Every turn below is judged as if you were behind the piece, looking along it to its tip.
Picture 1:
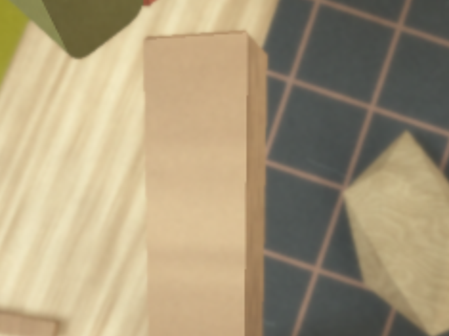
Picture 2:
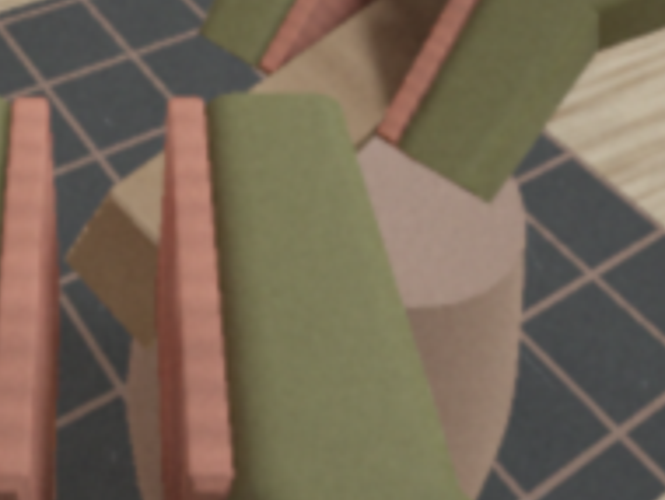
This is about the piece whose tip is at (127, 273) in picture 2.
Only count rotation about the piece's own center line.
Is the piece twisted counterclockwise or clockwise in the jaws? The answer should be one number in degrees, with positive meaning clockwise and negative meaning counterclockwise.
-16
